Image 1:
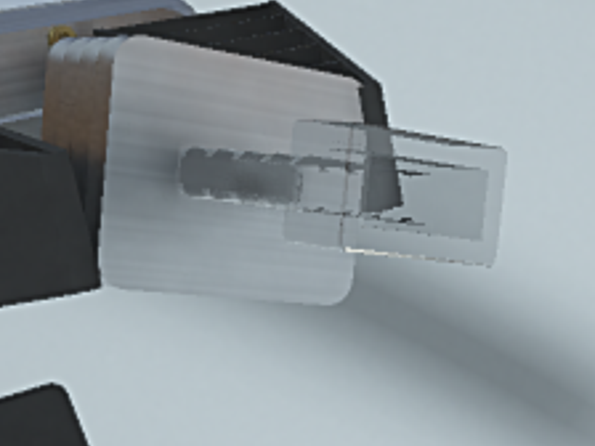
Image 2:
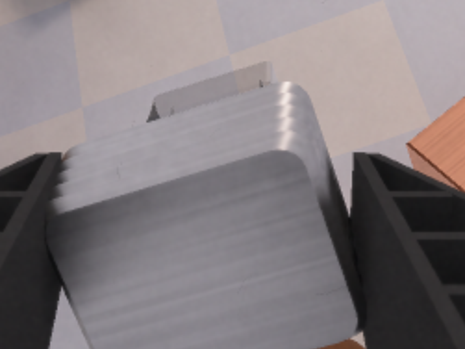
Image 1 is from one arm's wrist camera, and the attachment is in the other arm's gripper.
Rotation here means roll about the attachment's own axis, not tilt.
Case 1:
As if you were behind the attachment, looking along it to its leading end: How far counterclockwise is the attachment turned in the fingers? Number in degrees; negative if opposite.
19
